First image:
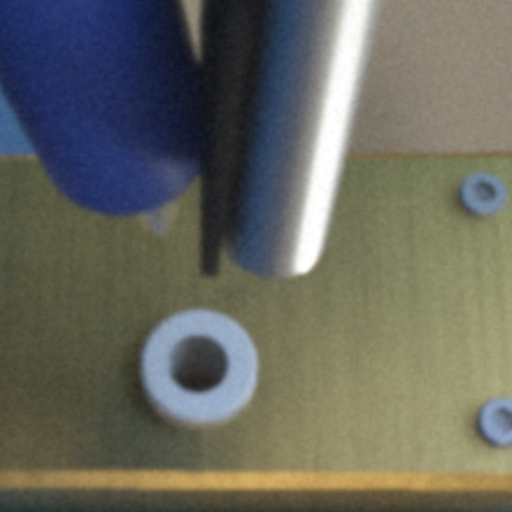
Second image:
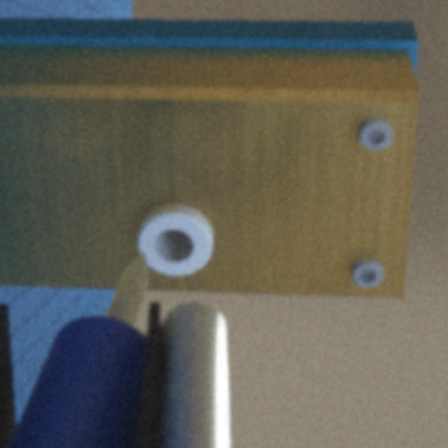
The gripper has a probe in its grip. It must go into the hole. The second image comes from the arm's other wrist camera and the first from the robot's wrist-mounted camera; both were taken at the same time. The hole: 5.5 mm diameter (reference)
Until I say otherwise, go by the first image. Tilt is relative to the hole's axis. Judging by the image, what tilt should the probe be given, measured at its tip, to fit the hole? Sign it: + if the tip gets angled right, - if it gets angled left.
-6°

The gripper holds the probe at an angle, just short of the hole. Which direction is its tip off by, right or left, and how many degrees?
Right, 6 degrees

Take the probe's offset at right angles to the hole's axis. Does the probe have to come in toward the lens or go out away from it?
in

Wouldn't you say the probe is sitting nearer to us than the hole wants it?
No

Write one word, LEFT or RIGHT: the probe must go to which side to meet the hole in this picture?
RIGHT

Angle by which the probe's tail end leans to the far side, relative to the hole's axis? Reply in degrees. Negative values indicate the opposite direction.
-1

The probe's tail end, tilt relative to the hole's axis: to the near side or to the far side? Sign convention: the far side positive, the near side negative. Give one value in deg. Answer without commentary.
-1
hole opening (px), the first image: (198, 363)
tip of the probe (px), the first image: (164, 234)
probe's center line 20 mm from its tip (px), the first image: (123, 129)
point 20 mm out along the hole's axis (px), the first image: (195, 281)
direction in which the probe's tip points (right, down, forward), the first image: [0.15, 0.36, 0.92]
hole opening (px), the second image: (174, 246)
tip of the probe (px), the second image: (143, 254)
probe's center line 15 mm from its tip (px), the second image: (115, 334)
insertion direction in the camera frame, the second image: [0.08, -0.41, 0.91]
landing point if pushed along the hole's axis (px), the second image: (153, 200)
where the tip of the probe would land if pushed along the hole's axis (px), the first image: (169, 288)

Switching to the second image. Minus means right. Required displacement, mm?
-3.8 mm

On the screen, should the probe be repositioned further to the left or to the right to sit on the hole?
It should be repositioned further to the right.
